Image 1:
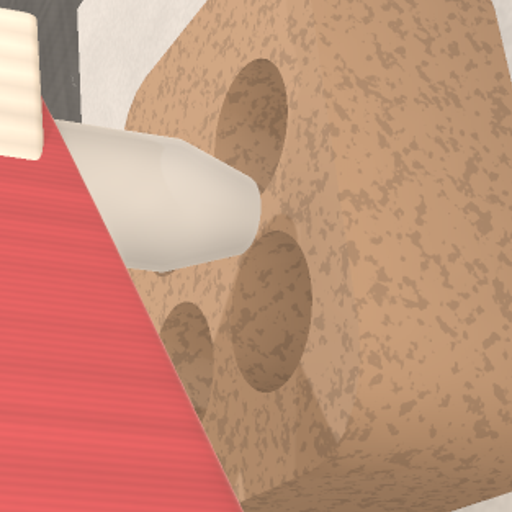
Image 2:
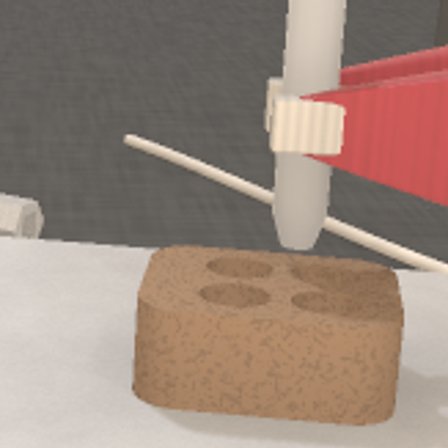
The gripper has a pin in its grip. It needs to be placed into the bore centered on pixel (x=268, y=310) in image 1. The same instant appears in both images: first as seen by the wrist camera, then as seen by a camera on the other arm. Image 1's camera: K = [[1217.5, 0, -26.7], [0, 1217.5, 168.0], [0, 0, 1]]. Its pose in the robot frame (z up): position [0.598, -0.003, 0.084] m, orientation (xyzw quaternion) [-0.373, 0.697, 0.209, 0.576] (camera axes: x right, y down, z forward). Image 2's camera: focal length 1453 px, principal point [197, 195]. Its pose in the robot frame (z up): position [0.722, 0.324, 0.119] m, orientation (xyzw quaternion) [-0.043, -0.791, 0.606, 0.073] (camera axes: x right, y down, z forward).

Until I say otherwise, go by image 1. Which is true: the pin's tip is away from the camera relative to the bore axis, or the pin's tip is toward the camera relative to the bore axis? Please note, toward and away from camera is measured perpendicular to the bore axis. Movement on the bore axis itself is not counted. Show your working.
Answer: Image 1: tip at [241, 215], bore at [268, 310]
Image 2: tip at [296, 245], bore at [326, 274]
Let g be the gap along the axis, d the offset away from image 1's camera, and s the offset downward in image 1
s ≈ -7.3 mm
In image 1 it looks 2.8 mm out along the axis: 0.88 g + 0.48 d + 0.02 s = 2.8
In image 2 it looks 5.2 mm out along the axis: 0.95 g - 0.28 d - 0.12 s = 5.2
Solving: g = 4.1 mm, d = -1.4 mm
So: toward

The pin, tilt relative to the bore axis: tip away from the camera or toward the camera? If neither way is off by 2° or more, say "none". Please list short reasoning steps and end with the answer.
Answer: Tip at [241, 215]
10 mm back along its center line: [124, 199]
If it were straight, that would be at [124, 199]
The difference has a component of 0.0 px away from the camera
At about 4.84 px/mm, that's 0.0 / 4.84 = 0.0 mm
Its tail end leans asin(0.0 / 10) = 0° that way
So: none
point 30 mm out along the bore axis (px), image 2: [340, 121]
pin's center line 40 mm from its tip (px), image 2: [314, 39]
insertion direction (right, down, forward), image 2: [-0.06, 0.96, 0.26]
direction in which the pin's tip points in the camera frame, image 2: [-0.06, 0.96, 0.26]
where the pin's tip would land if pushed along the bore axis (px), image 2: [295, 265]
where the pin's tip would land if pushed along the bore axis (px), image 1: [287, 222]

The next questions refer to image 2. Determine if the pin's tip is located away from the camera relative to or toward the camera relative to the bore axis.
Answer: away
